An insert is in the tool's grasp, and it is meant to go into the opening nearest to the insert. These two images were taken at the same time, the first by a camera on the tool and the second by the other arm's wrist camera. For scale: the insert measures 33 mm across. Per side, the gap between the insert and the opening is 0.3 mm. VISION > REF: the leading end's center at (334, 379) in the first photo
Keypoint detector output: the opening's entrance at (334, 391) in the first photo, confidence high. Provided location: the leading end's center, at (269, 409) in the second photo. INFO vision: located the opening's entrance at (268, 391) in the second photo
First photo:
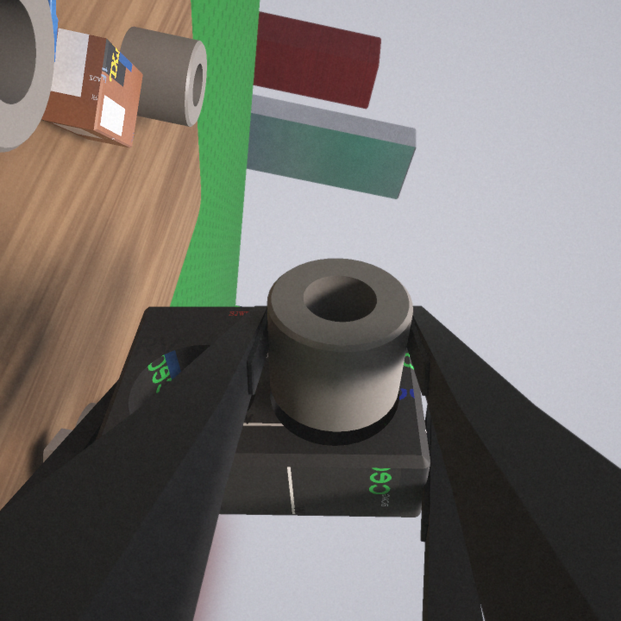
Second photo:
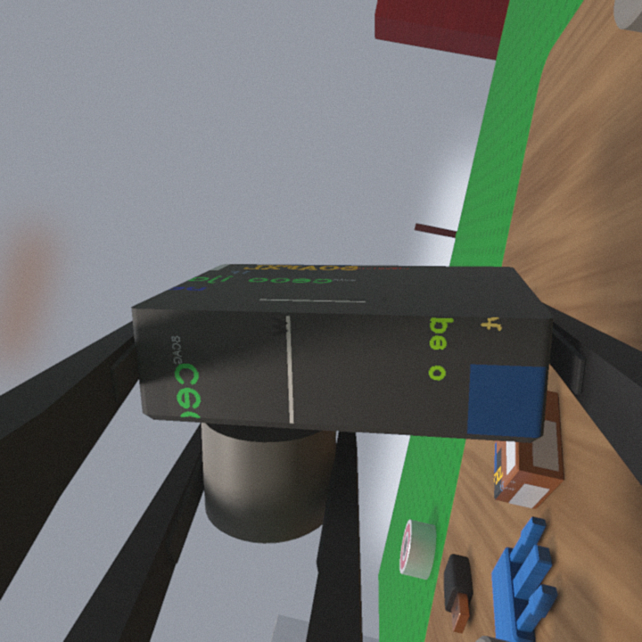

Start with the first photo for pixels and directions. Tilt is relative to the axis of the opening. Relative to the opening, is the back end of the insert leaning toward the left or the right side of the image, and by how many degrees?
Toward the right side, 3.1 degrees
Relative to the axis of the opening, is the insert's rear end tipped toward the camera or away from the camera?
Away
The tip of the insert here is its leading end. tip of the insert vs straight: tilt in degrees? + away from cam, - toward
-2.0°
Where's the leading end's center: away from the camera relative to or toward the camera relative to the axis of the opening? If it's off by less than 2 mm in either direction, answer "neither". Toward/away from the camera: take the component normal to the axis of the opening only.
neither
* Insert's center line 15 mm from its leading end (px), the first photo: (337, 336)
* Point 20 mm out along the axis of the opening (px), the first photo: (334, 337)
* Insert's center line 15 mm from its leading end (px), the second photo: (269, 463)
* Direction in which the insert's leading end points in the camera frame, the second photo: [0.03, -0.95, -0.30]
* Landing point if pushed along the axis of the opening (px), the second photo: (269, 391)
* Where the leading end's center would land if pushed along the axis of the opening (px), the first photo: (334, 390)
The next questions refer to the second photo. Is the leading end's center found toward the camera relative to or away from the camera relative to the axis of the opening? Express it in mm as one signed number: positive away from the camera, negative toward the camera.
0.1
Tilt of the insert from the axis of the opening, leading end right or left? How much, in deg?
2.3 deg right
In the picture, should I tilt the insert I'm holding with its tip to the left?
Yes
